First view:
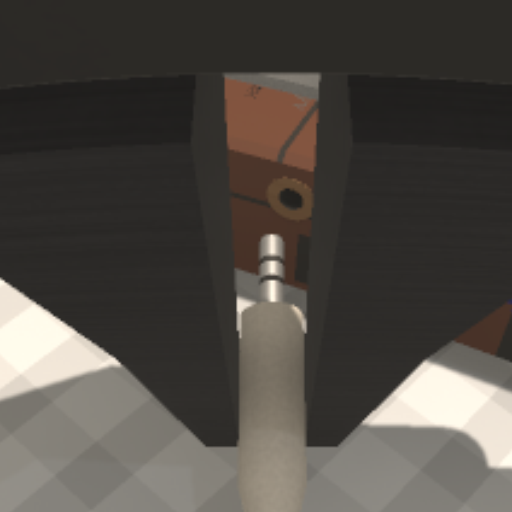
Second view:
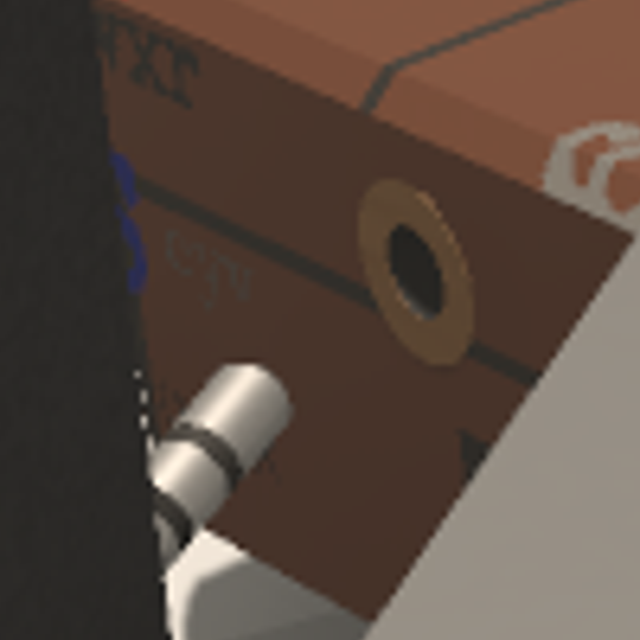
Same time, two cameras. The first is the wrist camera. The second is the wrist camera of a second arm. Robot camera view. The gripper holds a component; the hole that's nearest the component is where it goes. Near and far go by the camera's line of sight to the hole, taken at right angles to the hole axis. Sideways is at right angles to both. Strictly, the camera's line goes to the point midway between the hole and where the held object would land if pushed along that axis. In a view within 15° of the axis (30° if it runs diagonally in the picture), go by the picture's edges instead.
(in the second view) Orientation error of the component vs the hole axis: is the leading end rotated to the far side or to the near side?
far side
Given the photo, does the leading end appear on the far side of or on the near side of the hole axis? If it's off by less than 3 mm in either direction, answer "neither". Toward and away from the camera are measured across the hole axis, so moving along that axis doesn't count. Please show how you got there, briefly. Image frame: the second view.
The second view: leading end at (259, 388), hole at (416, 272)
The first view: leading end at (271, 238), hole at (291, 199)
Let g be the gap along the axis, d the offset away from the second view's camera, and s the offset downward in the second view
s ≈ 1.8 mm
In the second view it looks 7.4 mm out along the axis: 0.89 g + 0.47 d = 7.4
In the first view it looks 0.8 mm across the axis (right is positive): -0.64 d + 0.77 s = 0.8
Solving: g = 7.8 mm, d = 0.9 mm
Final answer: neither
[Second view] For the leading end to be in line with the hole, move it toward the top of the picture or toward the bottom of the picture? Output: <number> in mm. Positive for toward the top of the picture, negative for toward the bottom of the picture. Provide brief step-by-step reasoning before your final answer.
Leading end at (259, 388), hole at (416, 272)
Gap along the axis ≈ 7.8 mm
Pushed straight in, it lands at (422, 317)
Its miss has a component of 43.8 px toward the bottom of the picture
Scale that way ≈ 24.07 px/mm
Offset = 43.8 / 24.07 = 1.8 mm
Final answer: 1.8
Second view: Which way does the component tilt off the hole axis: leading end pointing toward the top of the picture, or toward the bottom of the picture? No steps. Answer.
up
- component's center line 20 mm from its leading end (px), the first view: (271, 354)
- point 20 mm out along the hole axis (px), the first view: (239, 279)
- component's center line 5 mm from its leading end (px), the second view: (192, 471)
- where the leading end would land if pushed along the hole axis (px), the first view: (290, 209)
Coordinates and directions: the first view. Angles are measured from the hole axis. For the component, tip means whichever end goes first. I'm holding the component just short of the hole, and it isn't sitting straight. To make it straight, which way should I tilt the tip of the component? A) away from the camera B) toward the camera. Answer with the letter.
A
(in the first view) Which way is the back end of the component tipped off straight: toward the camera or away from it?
The back end is tipped away from the camera.
